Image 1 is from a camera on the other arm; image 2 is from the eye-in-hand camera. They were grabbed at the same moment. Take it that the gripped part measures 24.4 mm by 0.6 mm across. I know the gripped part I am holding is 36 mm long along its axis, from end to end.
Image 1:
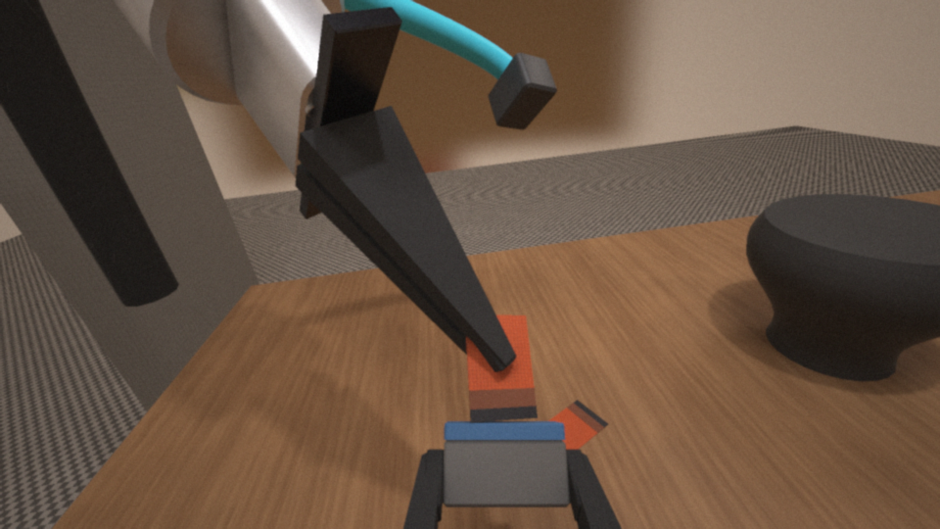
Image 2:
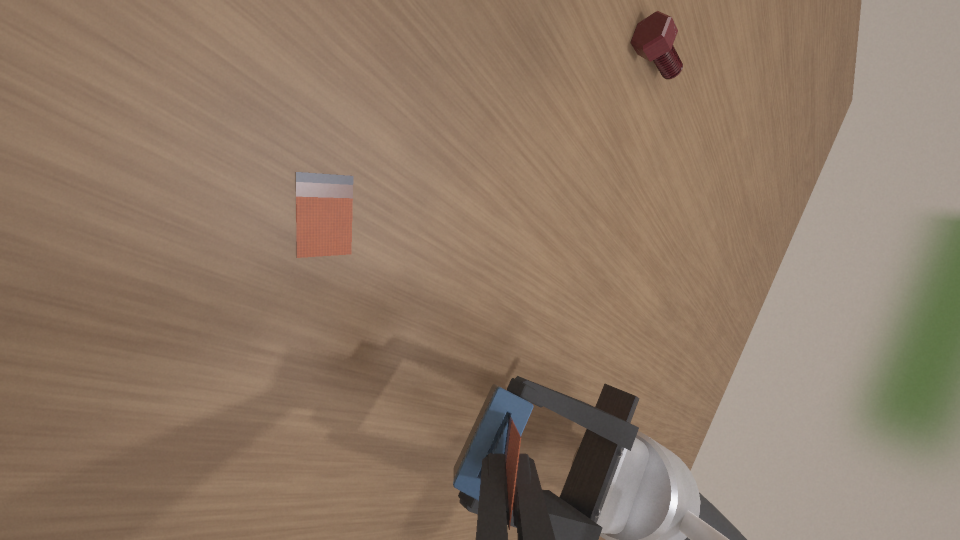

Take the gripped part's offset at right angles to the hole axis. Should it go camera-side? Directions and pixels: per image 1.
No.
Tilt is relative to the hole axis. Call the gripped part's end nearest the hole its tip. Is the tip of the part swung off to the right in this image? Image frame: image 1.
Yes.
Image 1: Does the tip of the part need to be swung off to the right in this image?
No.
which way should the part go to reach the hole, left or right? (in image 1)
left
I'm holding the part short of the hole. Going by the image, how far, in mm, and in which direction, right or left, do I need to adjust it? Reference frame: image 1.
0.9 mm, left
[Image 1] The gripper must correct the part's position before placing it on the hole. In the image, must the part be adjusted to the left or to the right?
To the left
